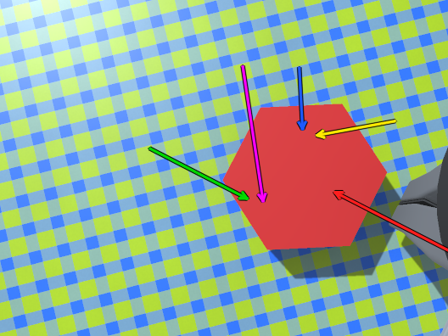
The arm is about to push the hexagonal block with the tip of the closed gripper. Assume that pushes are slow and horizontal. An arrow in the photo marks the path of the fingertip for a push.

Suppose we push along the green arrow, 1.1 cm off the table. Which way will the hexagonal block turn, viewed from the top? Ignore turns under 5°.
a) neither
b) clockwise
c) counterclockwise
c
